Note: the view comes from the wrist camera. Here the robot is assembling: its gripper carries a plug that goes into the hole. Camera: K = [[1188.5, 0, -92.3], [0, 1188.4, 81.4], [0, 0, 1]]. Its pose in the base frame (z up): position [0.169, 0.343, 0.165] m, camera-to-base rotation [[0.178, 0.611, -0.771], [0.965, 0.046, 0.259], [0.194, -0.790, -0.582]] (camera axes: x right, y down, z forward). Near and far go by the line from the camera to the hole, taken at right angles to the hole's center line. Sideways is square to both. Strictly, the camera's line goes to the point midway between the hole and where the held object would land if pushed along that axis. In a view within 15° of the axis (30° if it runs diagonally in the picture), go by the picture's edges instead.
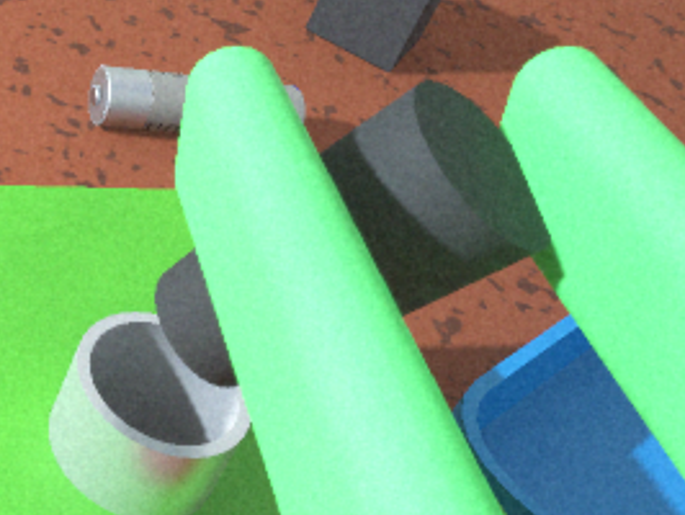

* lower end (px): (203, 326)
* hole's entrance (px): (164, 380)
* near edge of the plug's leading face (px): (185, 365)
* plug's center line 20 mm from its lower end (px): (337, 248)
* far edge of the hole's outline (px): (187, 334)
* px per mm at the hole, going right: 8.4
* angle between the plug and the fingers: 76°
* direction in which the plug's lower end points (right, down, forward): [-0.56, 0.55, 0.62]
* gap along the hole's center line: 12 mm
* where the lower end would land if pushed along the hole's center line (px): (170, 391)
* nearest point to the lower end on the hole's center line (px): (196, 315)
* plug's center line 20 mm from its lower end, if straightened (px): (266, 202)
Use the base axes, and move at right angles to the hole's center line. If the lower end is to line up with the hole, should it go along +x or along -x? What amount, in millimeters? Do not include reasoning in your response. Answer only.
2 mm -x
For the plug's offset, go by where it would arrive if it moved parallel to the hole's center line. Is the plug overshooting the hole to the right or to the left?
right
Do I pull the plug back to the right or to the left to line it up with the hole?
left
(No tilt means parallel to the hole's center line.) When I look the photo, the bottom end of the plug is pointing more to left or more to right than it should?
left
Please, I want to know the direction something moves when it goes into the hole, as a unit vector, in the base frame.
[0.00, 0.00, -1.00]
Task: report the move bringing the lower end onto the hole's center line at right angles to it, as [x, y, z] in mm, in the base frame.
[-1.6, -0.3, 0.0]
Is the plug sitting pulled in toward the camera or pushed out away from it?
Pulled in toward the camera, 1 mm.
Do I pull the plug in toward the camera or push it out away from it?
Push it out away from the camera, 1 mm.
